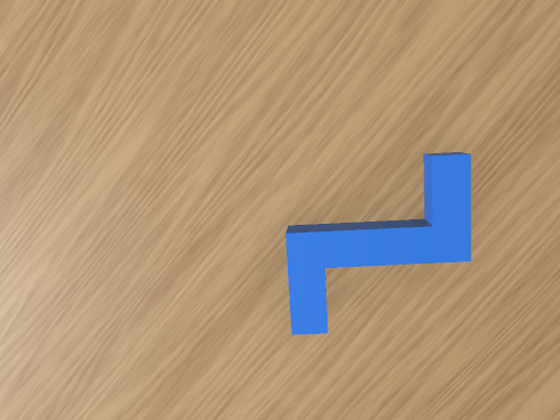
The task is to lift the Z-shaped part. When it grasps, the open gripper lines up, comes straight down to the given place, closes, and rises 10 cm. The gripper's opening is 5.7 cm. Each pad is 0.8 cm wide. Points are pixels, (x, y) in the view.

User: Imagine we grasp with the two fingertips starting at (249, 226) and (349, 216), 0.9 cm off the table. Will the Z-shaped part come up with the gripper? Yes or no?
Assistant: No
